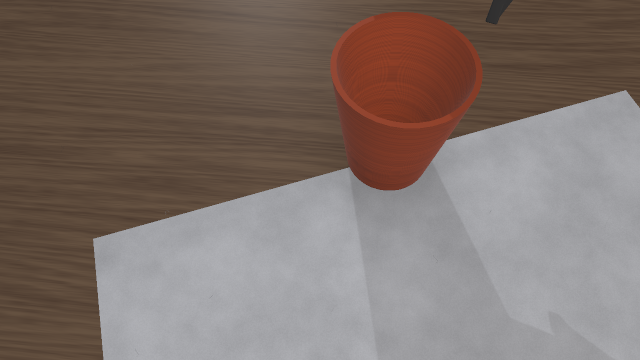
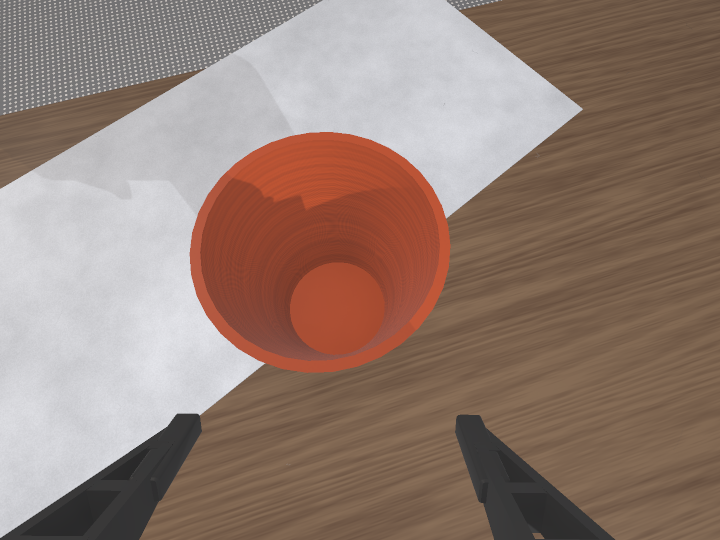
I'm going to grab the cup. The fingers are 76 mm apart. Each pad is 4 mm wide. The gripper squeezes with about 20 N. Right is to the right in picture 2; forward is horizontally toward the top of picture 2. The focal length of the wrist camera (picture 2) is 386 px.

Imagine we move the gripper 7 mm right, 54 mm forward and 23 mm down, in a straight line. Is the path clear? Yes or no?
No

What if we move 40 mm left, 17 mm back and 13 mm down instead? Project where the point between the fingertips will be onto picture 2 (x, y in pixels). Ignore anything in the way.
(203, 479)

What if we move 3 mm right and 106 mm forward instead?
(344, 130)

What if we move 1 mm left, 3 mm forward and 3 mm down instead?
(327, 411)
